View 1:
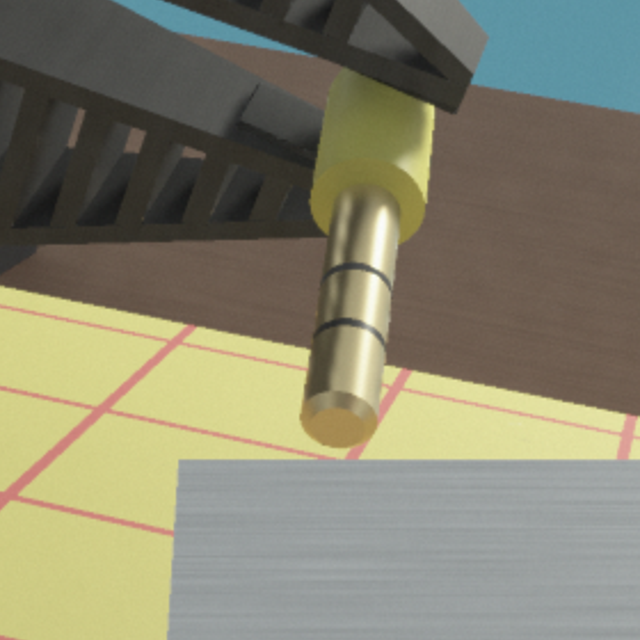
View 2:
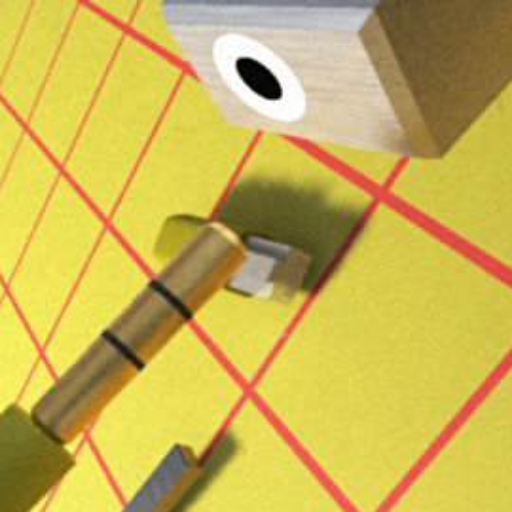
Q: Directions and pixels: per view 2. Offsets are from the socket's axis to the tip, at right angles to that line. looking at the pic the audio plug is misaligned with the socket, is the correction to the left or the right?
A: to the left
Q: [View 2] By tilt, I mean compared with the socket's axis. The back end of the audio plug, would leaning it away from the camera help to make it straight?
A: No
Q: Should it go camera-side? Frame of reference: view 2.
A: No.
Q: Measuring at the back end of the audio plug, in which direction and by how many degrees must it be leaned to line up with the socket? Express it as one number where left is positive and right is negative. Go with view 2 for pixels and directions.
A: -2°
